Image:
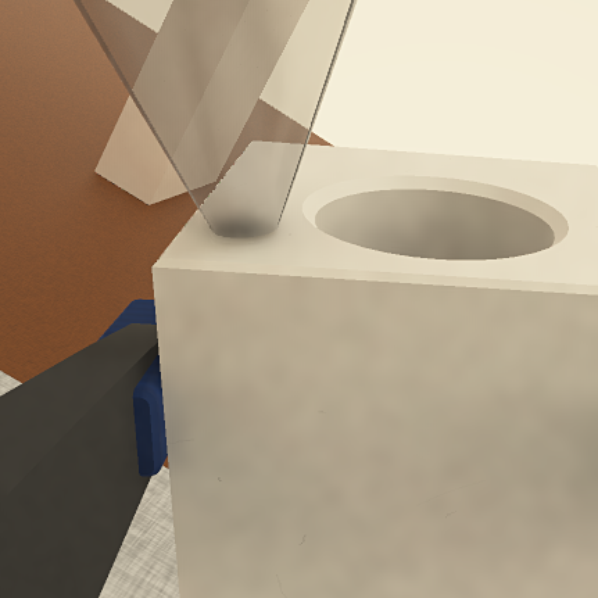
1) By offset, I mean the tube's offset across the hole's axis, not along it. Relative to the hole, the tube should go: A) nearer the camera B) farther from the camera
B

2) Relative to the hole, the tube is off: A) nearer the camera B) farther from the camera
A

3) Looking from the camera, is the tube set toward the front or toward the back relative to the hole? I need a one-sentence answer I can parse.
It is set toward the front.

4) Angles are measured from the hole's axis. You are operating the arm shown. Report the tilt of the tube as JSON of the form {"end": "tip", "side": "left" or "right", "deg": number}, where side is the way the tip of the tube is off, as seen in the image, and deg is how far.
{"end": "tip", "side": "right", "deg": 4}

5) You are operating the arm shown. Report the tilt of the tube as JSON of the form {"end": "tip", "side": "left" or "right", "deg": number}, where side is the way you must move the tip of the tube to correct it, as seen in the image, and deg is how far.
{"end": "tip", "side": "left", "deg": 4}

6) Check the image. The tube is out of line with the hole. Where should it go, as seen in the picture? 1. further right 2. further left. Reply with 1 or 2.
1
